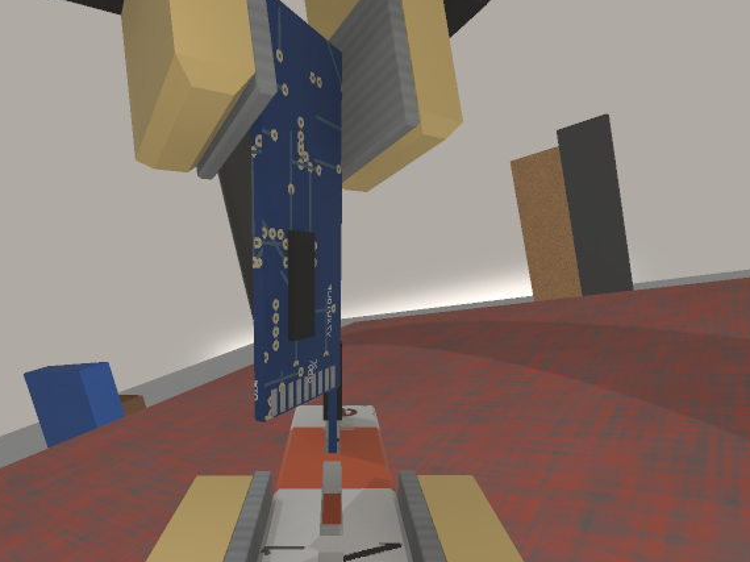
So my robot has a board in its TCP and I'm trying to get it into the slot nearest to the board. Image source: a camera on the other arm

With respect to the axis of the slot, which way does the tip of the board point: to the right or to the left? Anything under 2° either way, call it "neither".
neither

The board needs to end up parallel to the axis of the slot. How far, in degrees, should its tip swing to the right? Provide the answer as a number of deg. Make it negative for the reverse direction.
1

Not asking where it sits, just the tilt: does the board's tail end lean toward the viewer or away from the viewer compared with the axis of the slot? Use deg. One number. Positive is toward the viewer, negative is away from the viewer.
-1

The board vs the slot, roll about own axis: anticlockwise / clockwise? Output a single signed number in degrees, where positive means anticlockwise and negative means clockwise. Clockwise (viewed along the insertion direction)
-29

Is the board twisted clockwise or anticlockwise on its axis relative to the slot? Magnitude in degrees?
29° clockwise

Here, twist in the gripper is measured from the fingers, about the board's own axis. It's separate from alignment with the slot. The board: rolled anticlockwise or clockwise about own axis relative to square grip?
Anticlockwise

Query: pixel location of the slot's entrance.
(331, 492)

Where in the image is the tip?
(302, 401)

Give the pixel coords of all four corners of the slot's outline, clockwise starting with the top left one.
(323, 461), (341, 461), (343, 535), (319, 535)

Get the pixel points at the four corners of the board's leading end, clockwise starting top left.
(254, 421), (331, 385), (339, 386), (264, 423)

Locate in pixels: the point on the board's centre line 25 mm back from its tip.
(302, 230)

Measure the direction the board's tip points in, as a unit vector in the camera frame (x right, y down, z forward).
[-0.01, 0.99, 0.14]

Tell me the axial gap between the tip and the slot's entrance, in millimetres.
14.5

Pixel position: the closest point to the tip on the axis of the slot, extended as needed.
(331, 401)

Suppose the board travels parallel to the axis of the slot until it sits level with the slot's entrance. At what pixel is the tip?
(303, 492)

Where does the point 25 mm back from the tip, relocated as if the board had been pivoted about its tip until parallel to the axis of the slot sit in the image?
(300, 229)

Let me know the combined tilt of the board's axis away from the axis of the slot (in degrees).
1
